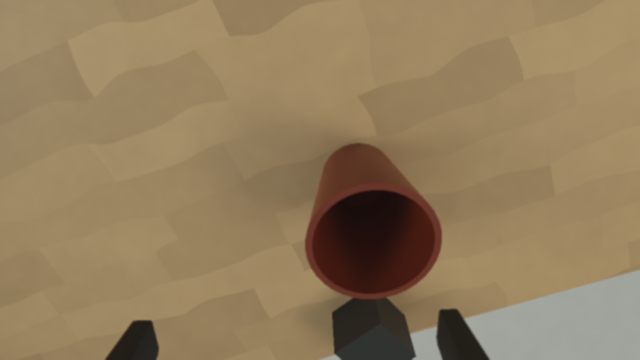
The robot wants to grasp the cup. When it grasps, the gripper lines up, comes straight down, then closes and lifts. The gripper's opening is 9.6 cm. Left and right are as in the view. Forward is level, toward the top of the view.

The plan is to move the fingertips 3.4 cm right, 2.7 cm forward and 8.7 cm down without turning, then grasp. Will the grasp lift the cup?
No.
